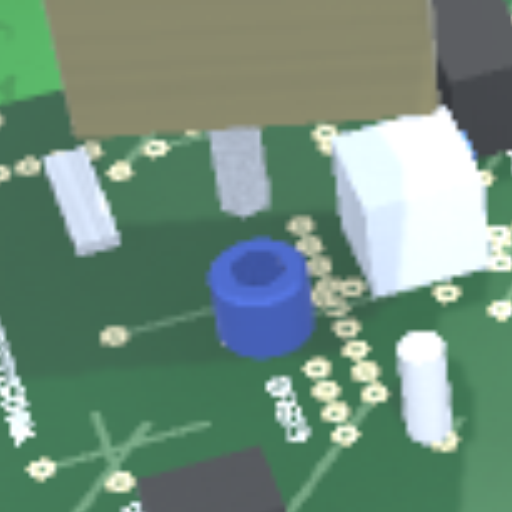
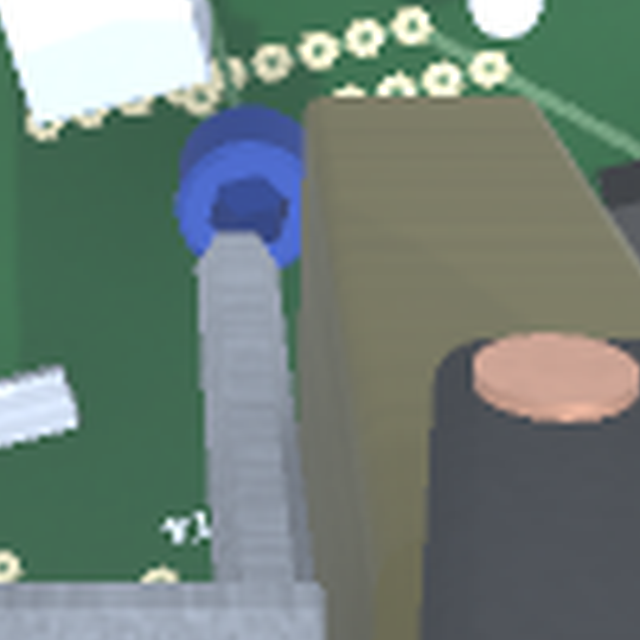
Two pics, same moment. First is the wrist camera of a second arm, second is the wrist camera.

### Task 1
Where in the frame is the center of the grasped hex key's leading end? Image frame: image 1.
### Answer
(245, 201)

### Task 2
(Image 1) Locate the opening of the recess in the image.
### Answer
(257, 268)

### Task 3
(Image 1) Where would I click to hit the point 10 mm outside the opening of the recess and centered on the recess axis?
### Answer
(240, 158)

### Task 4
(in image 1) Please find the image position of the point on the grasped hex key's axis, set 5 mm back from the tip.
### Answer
(236, 146)

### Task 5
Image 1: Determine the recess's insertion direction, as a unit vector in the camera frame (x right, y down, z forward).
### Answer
[-0.02, 0.71, 0.71]

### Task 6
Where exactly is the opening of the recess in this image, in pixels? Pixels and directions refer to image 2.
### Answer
(249, 212)

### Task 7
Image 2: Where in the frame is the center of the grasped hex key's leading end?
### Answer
(236, 264)

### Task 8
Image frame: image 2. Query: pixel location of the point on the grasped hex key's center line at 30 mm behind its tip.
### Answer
(265, 597)

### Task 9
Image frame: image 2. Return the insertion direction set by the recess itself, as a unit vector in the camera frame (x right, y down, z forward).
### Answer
[0.04, -0.39, 0.92]

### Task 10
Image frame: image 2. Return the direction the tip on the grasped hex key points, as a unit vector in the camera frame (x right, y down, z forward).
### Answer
[0.00, -0.39, 0.92]

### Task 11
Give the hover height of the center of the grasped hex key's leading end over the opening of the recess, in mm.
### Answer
5.7 mm

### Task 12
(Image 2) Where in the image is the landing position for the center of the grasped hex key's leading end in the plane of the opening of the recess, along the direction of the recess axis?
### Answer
(236, 216)

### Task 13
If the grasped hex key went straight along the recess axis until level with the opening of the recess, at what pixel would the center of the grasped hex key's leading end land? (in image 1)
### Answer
(255, 262)

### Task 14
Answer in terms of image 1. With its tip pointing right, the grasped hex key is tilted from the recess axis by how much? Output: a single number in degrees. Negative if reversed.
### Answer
0

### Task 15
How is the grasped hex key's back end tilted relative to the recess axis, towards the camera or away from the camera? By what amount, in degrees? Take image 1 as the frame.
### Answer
Towards, 2°

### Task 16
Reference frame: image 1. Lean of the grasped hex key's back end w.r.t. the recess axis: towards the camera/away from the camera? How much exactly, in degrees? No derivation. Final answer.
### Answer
Towards, 2°

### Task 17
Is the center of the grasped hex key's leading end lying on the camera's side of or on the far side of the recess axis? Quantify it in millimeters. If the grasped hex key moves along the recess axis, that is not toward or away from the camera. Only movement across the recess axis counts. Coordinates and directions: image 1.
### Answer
Far side, 0.6 mm

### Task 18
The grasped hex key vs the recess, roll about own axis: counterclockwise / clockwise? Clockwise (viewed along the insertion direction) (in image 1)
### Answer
Clockwise

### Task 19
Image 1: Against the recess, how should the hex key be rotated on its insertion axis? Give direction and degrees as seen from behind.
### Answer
Anticlockwise 16°
